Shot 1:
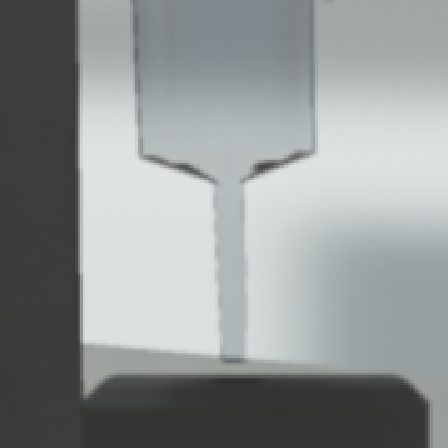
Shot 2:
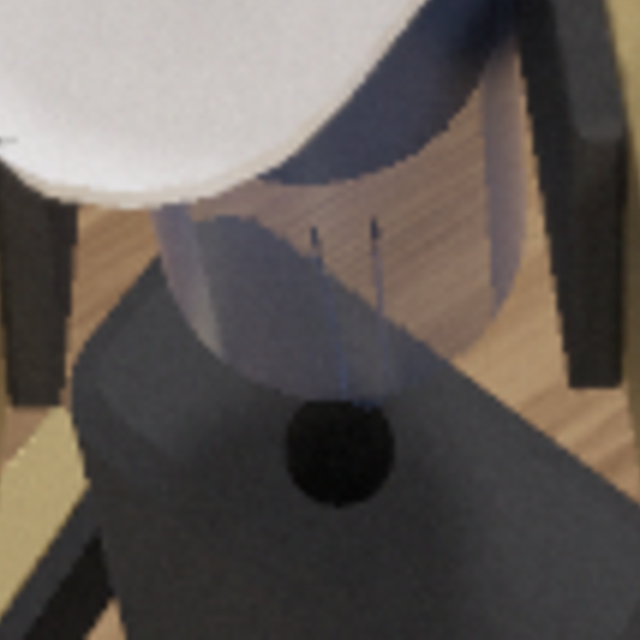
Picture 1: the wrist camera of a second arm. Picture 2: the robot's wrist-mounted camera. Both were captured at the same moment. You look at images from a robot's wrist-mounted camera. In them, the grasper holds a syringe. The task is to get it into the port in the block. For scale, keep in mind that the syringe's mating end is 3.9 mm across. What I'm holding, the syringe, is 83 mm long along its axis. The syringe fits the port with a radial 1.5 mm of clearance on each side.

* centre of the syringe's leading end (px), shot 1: (234, 361)
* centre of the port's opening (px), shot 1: (238, 379)
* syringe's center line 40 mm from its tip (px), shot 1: (223, 15)
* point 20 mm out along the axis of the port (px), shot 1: (237, 206)
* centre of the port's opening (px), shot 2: (339, 448)
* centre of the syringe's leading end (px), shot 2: (366, 383)
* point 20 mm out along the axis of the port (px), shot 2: (330, 310)
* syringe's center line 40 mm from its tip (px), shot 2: (321, 74)
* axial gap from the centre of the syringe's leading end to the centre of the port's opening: 1.9 mm
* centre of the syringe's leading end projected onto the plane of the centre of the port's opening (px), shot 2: (367, 395)
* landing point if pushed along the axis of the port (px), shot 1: (234, 376)

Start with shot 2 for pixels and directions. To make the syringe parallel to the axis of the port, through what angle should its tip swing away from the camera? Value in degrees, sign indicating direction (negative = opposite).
0

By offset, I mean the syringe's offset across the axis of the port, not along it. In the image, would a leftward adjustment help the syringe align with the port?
Yes

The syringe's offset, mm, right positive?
1.9 mm

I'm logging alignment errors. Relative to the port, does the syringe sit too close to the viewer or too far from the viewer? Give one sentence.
It sits too far from the viewer.
